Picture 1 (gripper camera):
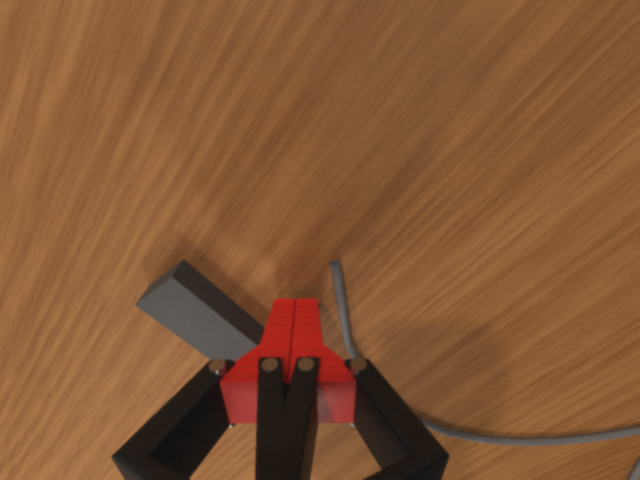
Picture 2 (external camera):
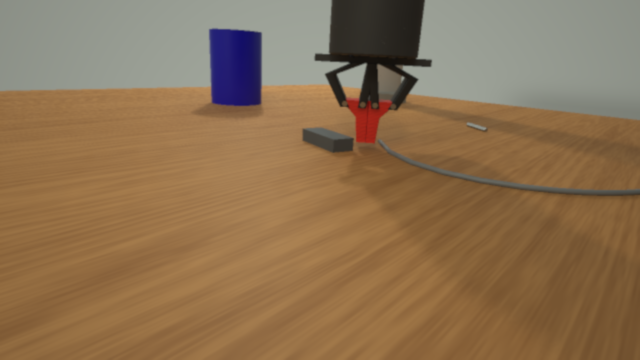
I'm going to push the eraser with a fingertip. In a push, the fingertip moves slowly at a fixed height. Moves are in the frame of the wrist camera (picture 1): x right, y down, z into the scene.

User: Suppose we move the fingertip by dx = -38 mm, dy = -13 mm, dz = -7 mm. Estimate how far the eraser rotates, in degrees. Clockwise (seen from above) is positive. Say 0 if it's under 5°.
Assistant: -13

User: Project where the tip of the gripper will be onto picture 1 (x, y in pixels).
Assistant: [192, 289]

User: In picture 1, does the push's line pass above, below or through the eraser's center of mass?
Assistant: Above it
